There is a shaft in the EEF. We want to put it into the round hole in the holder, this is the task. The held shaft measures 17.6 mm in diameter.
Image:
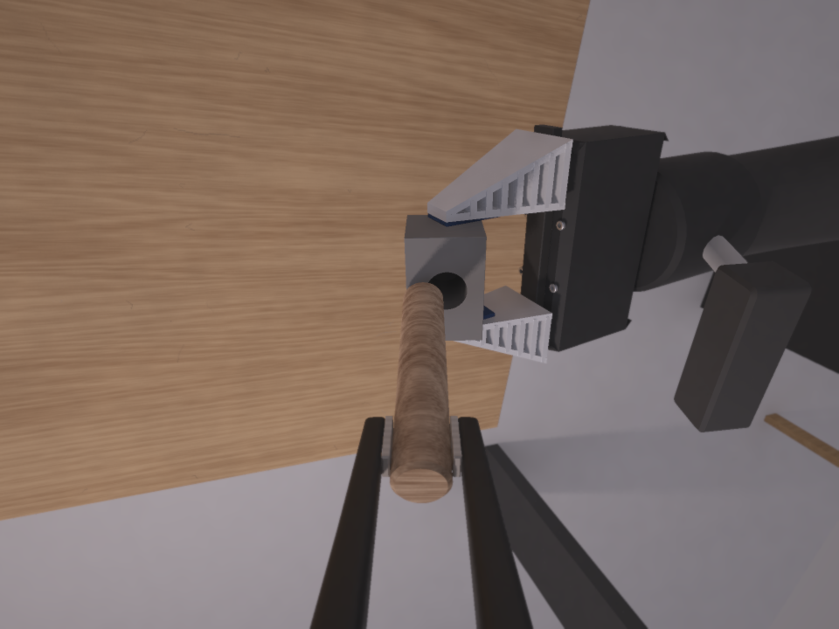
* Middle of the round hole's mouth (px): [446, 291]
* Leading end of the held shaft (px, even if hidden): [423, 298]
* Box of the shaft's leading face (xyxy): [406, 283, 439, 312]
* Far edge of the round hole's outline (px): [446, 309]
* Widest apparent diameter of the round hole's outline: 41 px
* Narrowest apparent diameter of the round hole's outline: 37 px
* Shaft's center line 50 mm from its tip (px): [422, 371]
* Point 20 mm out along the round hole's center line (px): [448, 312]
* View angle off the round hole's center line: 25 degrees
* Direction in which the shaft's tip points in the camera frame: [0.01, -0.56, 0.83]
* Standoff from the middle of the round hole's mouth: 2.1 mm
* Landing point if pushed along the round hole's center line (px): [423, 296]

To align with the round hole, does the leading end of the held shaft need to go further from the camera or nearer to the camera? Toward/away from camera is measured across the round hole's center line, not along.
Nearer

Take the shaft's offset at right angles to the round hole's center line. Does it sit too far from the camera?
Yes.

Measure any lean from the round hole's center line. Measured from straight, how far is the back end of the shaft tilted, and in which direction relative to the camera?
6°, away from the camera

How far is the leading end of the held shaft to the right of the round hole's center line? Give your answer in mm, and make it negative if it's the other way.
-10.4

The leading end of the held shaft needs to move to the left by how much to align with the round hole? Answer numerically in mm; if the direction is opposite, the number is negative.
-10.4
